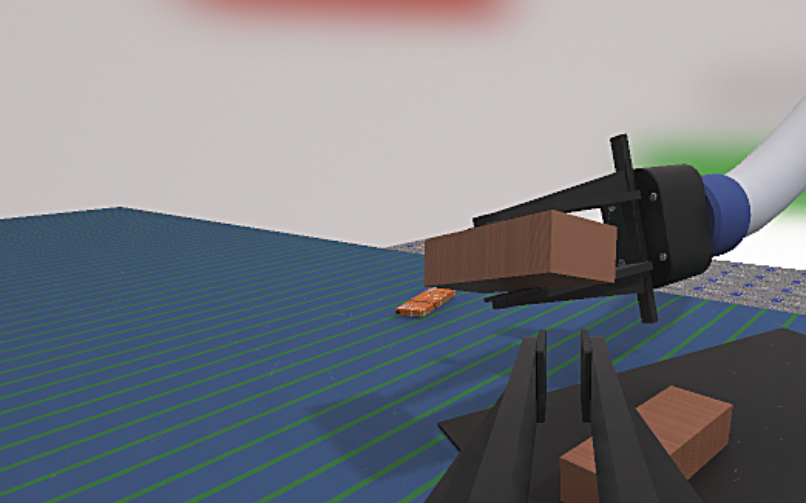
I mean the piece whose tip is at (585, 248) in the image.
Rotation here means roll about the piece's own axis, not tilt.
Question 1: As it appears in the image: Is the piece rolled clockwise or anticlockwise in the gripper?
clockwise
